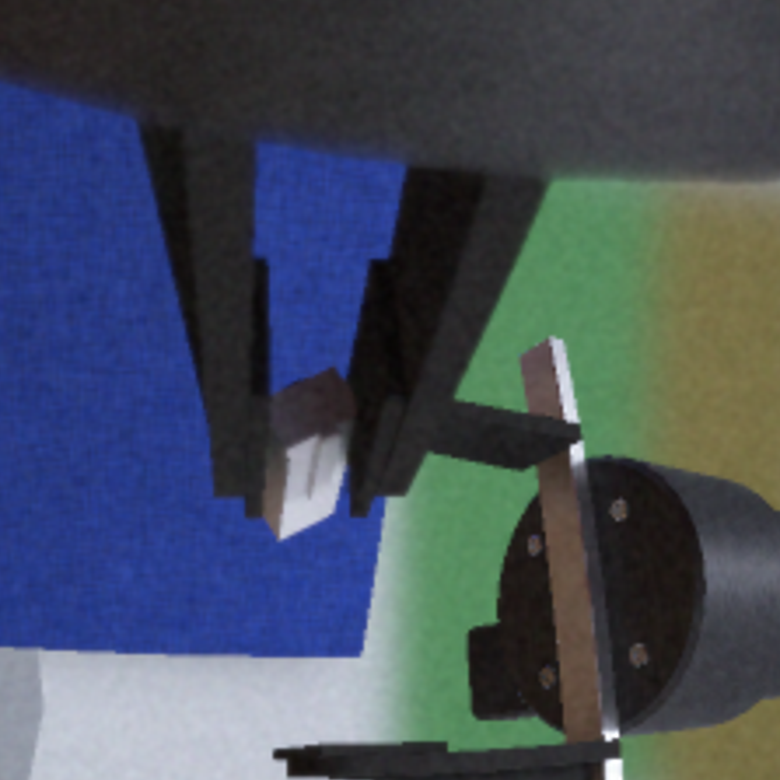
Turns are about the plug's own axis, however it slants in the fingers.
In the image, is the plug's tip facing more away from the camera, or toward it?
Away
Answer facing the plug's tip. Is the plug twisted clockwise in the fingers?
Yes
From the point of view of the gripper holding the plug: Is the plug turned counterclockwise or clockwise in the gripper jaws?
Counterclockwise
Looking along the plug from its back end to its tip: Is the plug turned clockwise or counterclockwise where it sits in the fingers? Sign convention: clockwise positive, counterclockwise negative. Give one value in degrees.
-29
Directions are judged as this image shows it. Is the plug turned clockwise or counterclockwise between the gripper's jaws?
Counterclockwise
